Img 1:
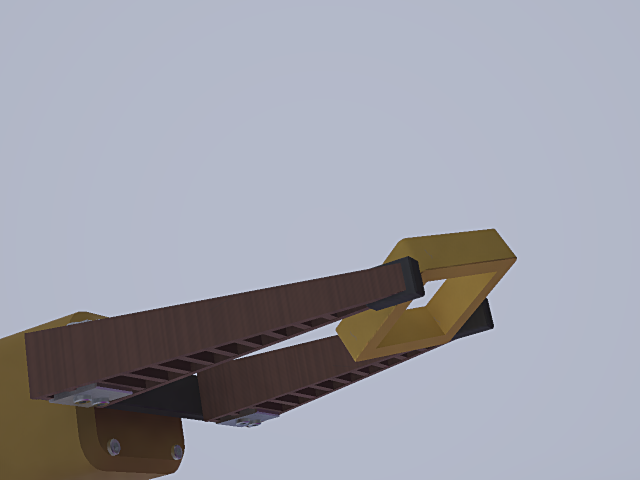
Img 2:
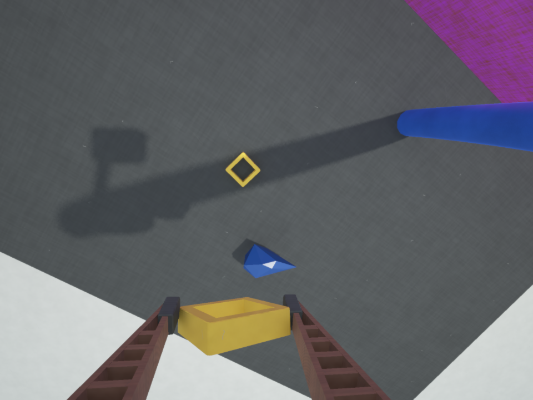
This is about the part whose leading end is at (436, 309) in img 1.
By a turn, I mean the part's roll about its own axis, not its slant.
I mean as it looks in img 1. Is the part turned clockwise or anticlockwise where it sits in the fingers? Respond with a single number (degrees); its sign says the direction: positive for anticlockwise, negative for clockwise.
+27.3
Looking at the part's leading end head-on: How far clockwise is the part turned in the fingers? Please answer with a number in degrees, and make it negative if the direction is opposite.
-27.3
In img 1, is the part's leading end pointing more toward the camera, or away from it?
Toward
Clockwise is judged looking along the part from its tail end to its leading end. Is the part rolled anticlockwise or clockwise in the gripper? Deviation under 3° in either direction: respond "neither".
Clockwise
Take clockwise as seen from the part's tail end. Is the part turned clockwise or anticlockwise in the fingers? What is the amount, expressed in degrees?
27.3° clockwise
